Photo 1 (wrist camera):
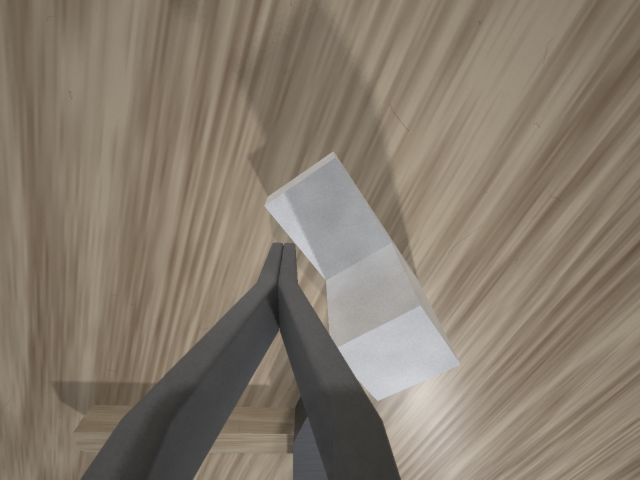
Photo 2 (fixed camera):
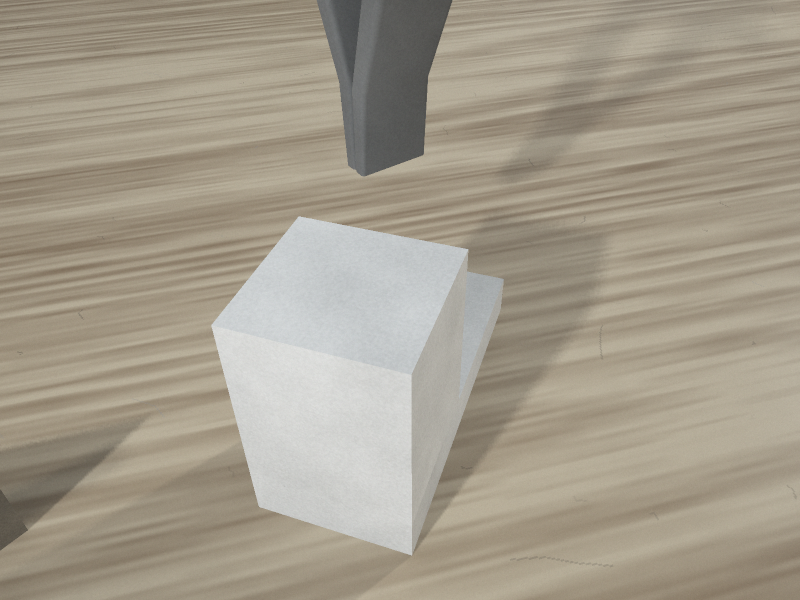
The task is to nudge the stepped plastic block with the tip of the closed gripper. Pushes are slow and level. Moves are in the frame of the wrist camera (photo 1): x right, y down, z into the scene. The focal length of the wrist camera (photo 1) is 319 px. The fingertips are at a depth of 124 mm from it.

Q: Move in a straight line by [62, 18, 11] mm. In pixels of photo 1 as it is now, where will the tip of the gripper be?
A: [432, 308]

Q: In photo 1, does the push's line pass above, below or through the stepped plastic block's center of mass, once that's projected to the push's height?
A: Above it

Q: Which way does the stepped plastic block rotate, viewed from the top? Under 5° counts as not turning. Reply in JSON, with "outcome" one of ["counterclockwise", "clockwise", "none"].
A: {"outcome": "clockwise"}

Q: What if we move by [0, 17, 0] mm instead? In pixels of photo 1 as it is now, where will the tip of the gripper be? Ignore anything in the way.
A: [284, 310]

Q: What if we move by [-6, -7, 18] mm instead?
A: [276, 247]
